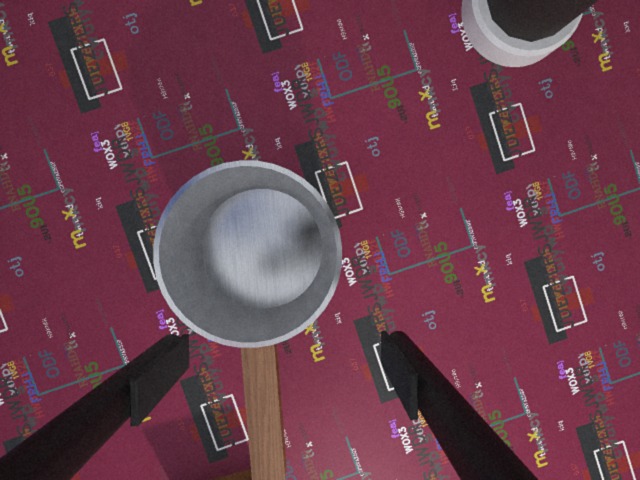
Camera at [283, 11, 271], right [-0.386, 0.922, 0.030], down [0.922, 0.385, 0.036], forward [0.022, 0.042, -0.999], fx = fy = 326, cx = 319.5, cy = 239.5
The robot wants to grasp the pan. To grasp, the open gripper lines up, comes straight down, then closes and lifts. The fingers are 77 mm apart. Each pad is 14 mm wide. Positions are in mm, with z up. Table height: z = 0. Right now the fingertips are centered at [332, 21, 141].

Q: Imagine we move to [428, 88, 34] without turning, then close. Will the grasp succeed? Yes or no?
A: No
